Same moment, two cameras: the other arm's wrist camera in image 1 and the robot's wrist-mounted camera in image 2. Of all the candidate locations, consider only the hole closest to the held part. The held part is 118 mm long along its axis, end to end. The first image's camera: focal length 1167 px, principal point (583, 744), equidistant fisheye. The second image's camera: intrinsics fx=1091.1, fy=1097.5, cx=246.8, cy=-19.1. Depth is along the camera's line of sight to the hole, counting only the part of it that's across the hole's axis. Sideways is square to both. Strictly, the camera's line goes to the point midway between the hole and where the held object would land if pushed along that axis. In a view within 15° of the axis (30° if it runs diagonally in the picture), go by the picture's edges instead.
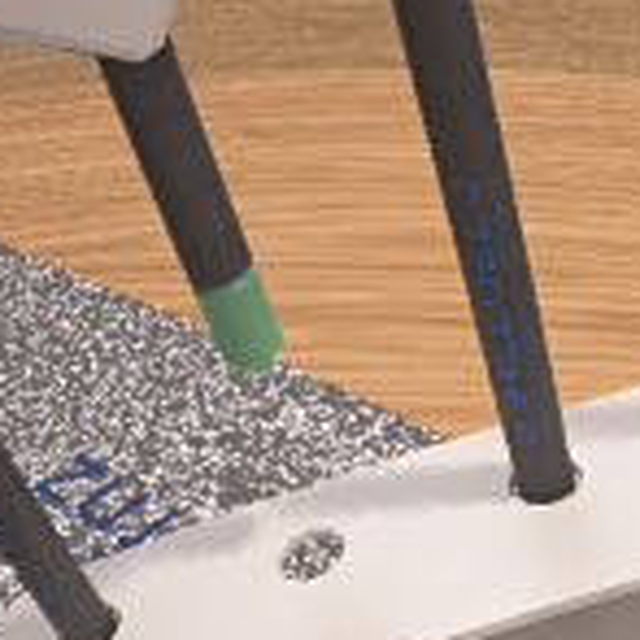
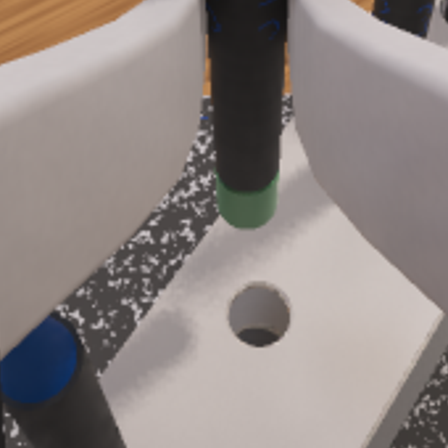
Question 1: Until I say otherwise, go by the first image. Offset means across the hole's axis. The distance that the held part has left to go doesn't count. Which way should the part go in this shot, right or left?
It should go left.
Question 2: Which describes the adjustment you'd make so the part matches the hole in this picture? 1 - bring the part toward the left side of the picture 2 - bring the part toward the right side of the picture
1
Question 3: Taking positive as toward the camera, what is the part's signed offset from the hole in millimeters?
-3 mm
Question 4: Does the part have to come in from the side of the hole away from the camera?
Yes
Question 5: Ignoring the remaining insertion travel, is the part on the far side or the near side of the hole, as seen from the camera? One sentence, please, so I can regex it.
It is on the far side.
